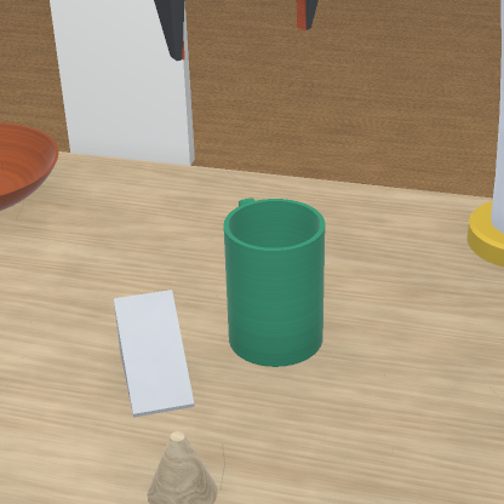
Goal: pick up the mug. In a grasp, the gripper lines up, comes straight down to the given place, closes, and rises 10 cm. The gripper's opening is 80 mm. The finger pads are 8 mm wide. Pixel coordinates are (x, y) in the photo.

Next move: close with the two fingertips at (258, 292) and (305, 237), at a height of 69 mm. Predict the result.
It's held firmly, and lifts cleanly.
